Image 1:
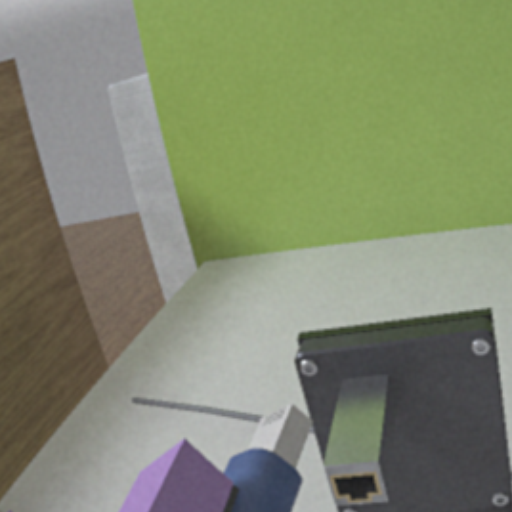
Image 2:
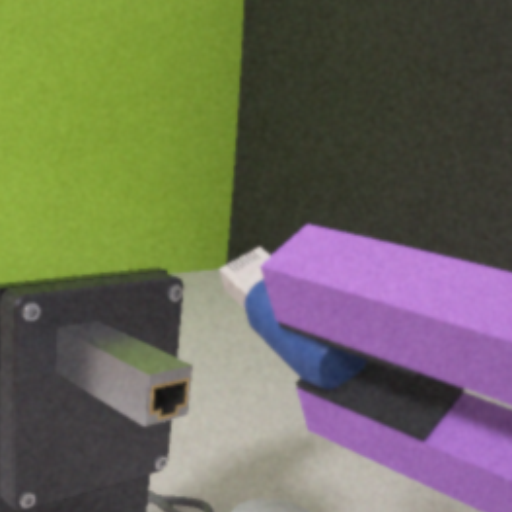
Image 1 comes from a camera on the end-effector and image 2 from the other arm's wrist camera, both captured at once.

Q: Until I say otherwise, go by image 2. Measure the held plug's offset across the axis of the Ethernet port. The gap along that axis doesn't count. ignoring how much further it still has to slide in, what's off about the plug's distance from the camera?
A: it's too close

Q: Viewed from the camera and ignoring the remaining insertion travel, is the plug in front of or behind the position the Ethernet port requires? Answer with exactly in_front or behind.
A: in_front

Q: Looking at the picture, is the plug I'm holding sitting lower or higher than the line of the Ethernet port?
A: higher

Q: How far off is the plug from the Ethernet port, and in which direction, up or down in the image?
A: 38.4 mm up

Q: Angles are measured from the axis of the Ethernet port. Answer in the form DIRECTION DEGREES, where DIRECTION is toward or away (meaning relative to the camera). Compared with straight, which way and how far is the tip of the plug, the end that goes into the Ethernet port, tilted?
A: away 5

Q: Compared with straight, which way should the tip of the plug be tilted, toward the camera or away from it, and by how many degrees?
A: Toward the camera, 5°

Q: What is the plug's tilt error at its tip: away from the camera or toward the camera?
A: The tip is off by 5° away from the camera.

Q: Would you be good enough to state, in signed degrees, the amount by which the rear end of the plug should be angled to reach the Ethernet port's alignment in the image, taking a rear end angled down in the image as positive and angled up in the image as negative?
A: -18°

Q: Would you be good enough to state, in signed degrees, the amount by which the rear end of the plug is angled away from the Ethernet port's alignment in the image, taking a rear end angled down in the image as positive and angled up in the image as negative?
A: +18°

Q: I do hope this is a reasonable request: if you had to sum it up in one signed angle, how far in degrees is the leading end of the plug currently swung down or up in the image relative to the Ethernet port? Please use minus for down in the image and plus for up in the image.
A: +18°

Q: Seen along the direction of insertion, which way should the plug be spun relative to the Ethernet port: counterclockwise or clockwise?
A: It should be spun clockwise.

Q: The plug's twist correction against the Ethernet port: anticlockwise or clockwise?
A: The twist correction is clockwise.
